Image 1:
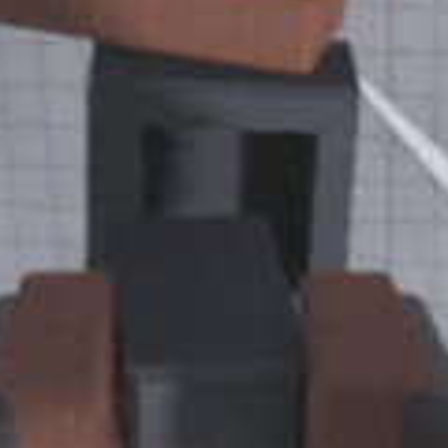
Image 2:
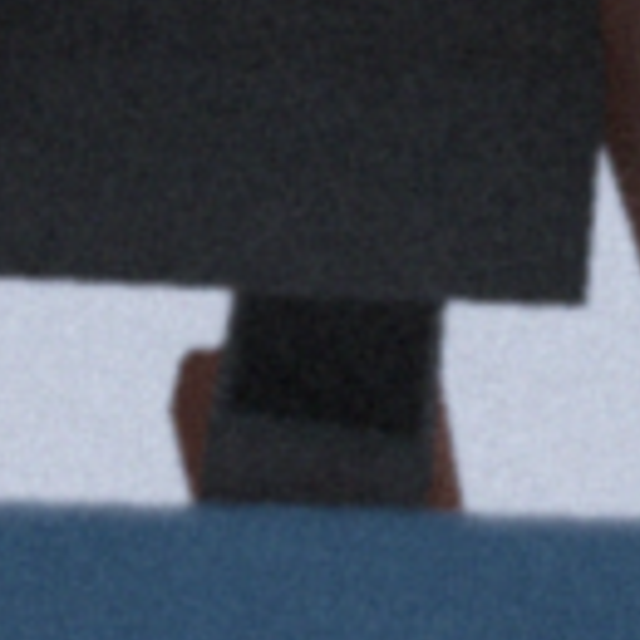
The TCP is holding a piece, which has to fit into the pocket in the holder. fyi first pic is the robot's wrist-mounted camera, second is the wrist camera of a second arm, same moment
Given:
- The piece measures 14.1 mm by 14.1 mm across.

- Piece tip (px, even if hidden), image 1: (185, 282)
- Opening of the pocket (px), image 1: (226, 211)
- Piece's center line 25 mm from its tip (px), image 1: (217, 439)
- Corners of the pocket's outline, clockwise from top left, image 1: (141, 125), (319, 132), (307, 294), (137, 288)
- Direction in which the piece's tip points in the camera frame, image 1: [-0.11, -0.53, 0.84]
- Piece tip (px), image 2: (332, 351)
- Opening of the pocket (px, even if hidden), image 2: (378, 172)
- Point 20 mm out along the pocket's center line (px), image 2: (369, 420)
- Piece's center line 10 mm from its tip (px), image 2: (315, 458)
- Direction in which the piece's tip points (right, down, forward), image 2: [0.10, -0.82, -0.57]
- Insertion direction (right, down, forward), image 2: [0.01, -0.88, -0.47]
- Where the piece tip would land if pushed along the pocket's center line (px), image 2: (336, 206)
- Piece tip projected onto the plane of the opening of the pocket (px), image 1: (186, 234)
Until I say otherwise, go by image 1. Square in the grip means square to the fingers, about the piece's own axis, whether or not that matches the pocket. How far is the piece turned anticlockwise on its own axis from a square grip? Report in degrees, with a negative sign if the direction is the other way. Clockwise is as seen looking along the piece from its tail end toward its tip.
0
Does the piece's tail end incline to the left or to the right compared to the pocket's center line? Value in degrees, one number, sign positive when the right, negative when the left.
6
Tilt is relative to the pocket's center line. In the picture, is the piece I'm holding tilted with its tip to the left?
Yes
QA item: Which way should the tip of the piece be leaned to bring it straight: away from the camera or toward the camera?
The tip should be leaned 6° away from the camera.
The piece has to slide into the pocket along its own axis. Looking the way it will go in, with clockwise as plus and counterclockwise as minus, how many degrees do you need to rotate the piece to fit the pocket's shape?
+2°
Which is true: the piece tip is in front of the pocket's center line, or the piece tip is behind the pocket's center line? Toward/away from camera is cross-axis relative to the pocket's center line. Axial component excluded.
Behind
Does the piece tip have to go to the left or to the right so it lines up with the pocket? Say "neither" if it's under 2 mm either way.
Right
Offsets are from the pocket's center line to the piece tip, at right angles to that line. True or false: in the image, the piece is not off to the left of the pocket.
False
